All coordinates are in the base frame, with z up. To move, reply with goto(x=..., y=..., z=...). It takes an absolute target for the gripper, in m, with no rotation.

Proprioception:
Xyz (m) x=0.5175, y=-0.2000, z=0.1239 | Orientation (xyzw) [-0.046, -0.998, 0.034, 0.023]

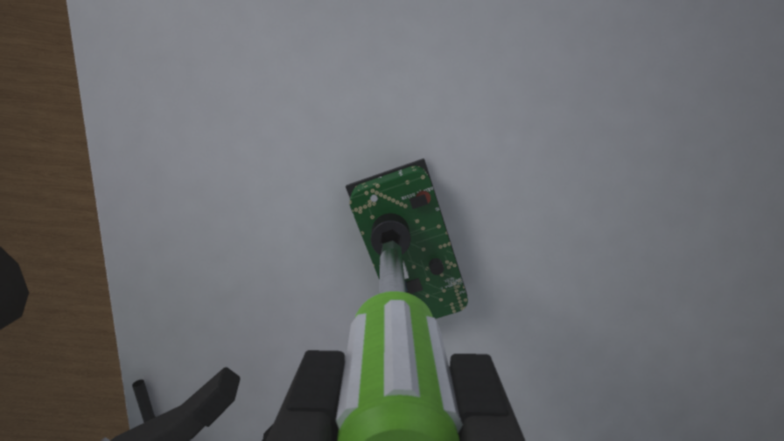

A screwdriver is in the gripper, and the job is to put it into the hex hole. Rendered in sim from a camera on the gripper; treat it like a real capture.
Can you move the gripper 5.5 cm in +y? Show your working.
Now at x=0.5175, y=-0.2000, z=0.1239
Move by x=0.0000, y=0.0550, z=0.0000
x: 0.5175 + 0.0000 = 0.5175
y: -0.2000 + 0.0550 = -0.1450
z: 0.1239 + 0.0000 = 0.1239
So: goto(x=0.5175, y=-0.1450, z=0.1239)
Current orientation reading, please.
[-0.046, -0.998, 0.034, 0.023]
